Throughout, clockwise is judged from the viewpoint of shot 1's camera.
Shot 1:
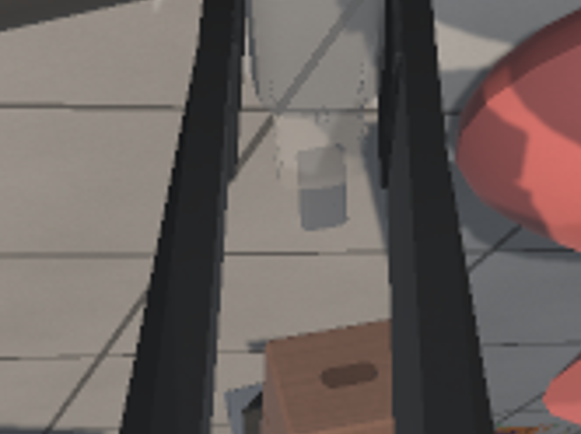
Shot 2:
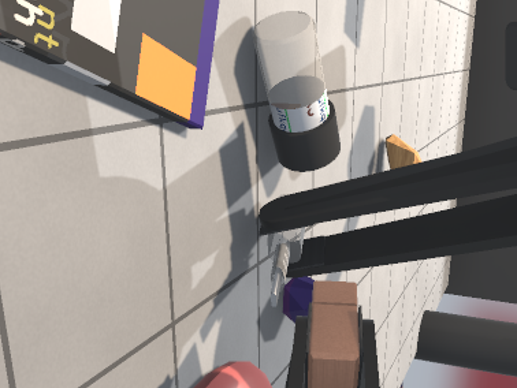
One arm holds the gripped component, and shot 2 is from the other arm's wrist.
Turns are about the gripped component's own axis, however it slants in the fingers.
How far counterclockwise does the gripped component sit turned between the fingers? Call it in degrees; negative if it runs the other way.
13

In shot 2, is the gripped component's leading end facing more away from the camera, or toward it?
toward
